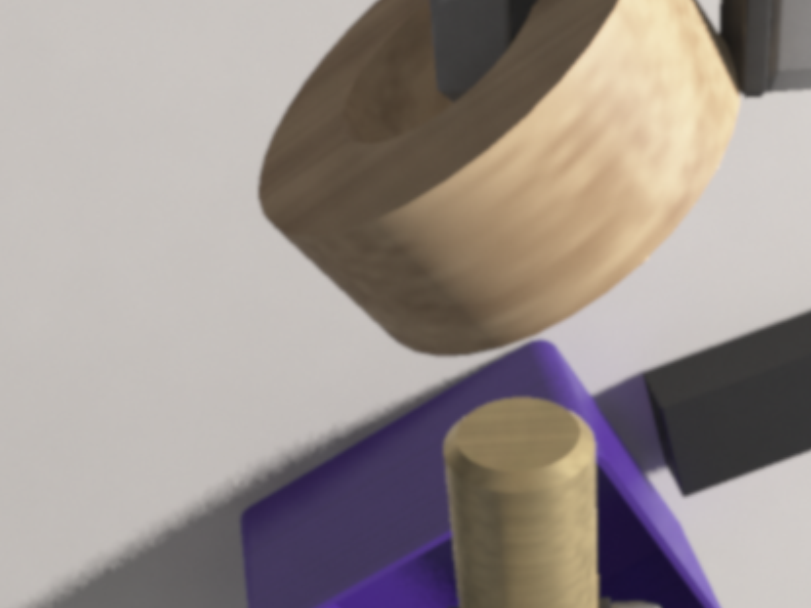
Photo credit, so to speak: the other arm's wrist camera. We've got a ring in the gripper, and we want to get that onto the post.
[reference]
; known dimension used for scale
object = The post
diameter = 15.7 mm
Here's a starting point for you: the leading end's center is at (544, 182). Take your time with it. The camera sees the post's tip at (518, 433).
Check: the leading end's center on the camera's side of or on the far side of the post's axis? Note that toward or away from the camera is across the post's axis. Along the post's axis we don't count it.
camera's side
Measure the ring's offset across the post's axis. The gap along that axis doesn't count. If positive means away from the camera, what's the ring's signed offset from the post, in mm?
-7.5 mm
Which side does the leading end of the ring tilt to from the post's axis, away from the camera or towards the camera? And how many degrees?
11° away
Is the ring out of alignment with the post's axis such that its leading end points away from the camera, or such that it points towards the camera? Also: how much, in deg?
11° away
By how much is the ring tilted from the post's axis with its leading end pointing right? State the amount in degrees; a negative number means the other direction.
32
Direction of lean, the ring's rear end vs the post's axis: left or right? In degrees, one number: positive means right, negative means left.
-32
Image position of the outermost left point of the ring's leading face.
(376, 281)
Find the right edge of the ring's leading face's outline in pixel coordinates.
(738, 69)
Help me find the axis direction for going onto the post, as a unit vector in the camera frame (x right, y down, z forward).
[0.06, 0.84, 0.54]
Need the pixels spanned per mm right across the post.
9.7
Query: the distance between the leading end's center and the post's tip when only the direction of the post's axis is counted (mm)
31.0
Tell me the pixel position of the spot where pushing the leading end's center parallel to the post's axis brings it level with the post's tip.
(555, 476)
